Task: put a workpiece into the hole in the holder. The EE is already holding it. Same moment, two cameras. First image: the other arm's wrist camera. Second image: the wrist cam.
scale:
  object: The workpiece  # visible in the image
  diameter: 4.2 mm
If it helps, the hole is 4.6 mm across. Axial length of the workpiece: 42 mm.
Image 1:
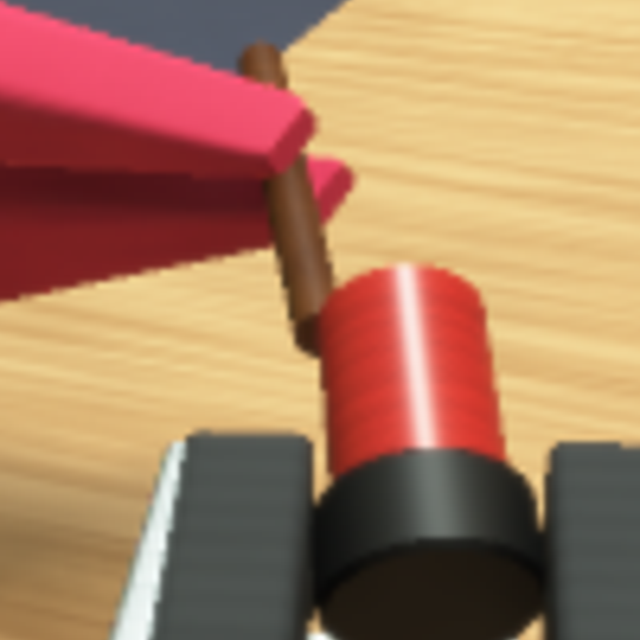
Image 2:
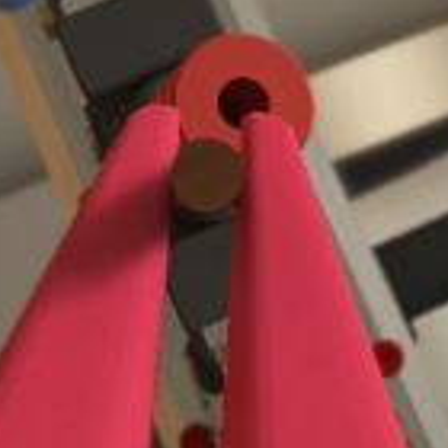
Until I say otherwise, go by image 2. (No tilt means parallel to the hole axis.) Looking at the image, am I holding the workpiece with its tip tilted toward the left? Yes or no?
No
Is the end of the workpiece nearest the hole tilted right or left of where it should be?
right
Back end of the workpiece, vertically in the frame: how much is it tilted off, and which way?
10°, down
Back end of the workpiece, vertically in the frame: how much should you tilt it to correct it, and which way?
10°, up
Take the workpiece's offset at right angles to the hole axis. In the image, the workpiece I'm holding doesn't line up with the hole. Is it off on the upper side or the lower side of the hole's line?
lower
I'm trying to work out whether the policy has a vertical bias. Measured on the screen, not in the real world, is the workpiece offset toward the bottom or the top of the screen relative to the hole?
Bottom
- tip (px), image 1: [320, 335]
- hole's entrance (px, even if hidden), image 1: [400, 315]
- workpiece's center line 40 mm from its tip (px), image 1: [263, 74]
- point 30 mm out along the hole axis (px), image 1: [368, 28]
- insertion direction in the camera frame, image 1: [0.08, 0.68, -0.73]
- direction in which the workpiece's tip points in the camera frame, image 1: [0.16, 0.46, -0.87]
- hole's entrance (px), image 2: [244, 103]
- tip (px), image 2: [205, 187]
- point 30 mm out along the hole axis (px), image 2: [347, 3]
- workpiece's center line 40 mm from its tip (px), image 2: [206, 175]
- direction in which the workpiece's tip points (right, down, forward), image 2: [-0.01, 0.05, 1.00]
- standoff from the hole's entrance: 3.9 mm
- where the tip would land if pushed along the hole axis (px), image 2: [195, 196]
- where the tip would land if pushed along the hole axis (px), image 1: [323, 376]
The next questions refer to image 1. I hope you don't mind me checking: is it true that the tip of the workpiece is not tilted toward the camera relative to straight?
No
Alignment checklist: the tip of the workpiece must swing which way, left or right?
left
